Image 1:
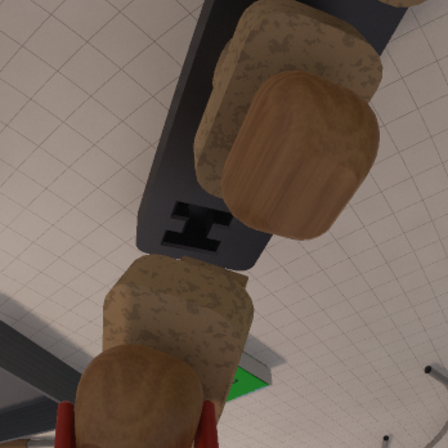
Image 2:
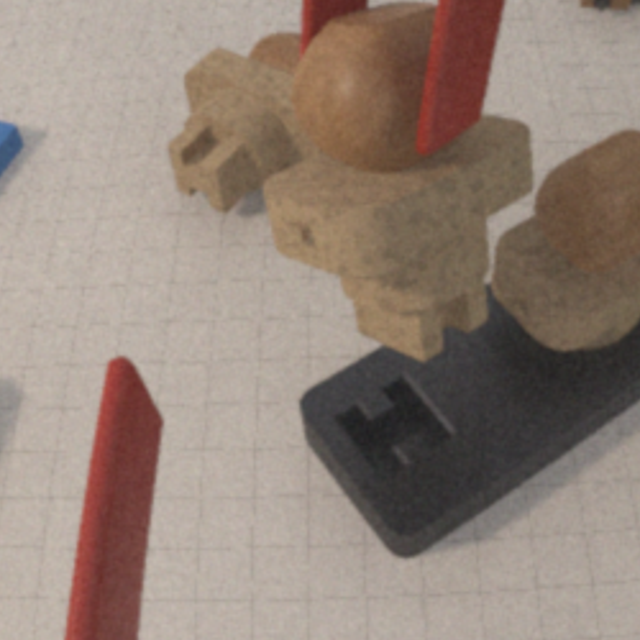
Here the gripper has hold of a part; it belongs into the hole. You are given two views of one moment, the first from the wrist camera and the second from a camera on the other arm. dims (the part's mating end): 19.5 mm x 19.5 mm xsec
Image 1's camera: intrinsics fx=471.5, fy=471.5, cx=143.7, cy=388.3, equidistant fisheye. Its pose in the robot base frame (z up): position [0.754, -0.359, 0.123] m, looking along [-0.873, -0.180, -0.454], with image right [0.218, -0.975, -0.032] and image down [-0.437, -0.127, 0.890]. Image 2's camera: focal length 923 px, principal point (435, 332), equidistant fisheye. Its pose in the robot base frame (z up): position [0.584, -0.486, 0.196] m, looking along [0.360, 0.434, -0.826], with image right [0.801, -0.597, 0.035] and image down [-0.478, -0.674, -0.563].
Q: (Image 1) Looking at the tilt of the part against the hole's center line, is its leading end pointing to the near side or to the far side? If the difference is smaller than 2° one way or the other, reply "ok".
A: far side
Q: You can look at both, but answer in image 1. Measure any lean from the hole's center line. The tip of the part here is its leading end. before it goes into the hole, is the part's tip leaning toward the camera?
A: no
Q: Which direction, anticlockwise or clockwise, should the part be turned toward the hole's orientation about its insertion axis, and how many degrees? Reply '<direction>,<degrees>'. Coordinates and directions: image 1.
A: clockwise,11
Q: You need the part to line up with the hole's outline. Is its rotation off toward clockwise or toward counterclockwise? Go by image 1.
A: It's off toward counterclockwise.
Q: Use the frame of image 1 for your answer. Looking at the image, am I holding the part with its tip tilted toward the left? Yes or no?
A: No
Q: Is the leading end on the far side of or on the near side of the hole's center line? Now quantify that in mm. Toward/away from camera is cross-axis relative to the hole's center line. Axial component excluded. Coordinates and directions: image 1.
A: near side, 7 mm
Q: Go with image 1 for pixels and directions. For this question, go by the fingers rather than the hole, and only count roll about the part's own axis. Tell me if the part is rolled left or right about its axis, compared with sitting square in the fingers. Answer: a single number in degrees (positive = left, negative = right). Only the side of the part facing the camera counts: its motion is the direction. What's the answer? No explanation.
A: -4
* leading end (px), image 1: (211, 290)
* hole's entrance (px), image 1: (198, 230)
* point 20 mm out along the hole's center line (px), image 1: (200, 272)
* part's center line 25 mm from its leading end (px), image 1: (181, 344)
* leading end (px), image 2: (423, 328)
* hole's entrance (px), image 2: (393, 423)
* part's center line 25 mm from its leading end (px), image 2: (409, 221)
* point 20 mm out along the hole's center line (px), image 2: (393, 379)
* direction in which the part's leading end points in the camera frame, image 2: [0.10, 0.85, 0.52]
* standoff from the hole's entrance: 34 mm
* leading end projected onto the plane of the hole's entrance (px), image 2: (419, 407)
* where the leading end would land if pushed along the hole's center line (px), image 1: (205, 214)
